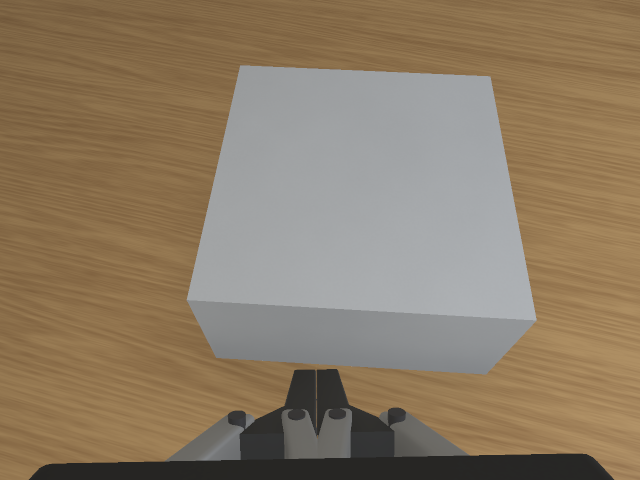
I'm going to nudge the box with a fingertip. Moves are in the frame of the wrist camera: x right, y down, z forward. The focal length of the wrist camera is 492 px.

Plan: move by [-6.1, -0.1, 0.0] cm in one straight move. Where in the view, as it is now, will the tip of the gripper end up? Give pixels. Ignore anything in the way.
[129, 393]

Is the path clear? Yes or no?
Yes

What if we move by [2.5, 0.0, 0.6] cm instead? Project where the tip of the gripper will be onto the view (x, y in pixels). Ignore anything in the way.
[389, 391]

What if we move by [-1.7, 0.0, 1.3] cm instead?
[268, 385]

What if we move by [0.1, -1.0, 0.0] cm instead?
[319, 366]
